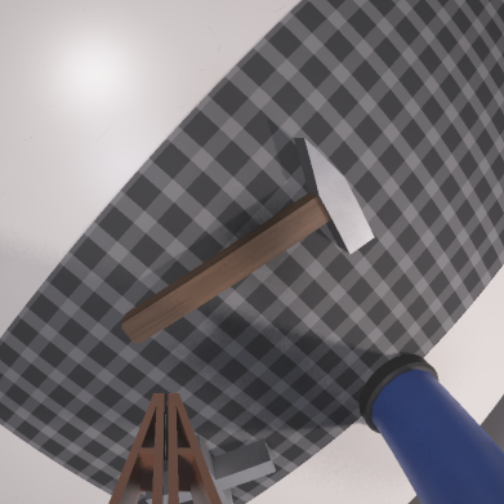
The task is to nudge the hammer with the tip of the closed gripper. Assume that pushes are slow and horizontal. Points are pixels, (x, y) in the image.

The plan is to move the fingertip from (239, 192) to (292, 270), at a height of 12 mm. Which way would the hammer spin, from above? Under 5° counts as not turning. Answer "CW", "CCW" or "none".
CCW
